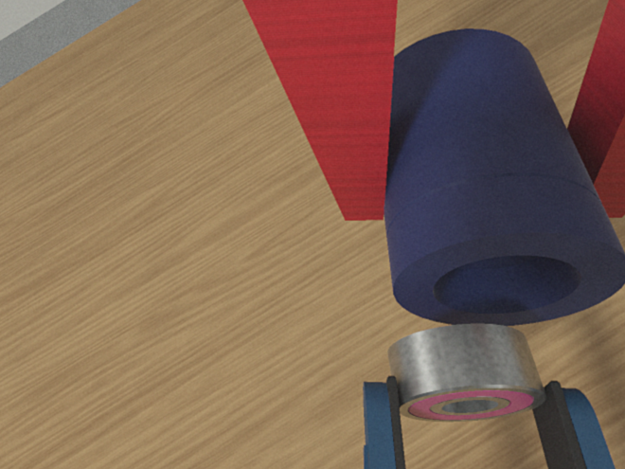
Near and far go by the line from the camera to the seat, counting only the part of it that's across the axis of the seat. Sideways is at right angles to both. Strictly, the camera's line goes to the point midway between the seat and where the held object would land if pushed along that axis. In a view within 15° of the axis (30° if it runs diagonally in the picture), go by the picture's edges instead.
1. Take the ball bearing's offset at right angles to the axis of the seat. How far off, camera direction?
3 mm too far from the camera.
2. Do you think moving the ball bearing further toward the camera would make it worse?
No
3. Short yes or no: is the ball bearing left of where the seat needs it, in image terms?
Yes
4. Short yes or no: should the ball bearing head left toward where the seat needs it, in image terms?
No
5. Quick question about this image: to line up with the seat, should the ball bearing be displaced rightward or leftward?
It should be displaced rightward.
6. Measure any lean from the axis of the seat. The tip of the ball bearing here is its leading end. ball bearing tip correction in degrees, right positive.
4
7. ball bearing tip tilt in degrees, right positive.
-4
